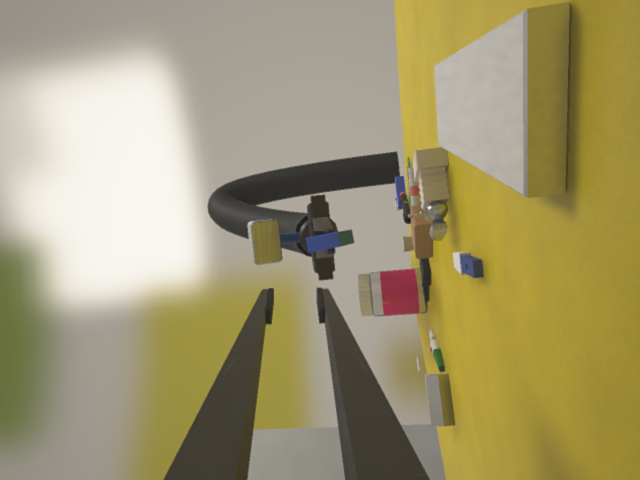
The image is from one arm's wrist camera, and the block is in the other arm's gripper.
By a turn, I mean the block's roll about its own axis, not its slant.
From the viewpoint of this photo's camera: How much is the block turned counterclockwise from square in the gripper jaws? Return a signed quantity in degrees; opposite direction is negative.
5.8
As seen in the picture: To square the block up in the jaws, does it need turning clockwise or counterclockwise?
clockwise
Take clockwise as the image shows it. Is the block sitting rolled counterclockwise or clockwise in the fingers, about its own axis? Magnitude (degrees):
counterclockwise, 5.8°
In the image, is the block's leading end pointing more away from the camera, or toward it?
toward
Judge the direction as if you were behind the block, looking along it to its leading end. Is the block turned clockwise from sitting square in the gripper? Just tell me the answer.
yes
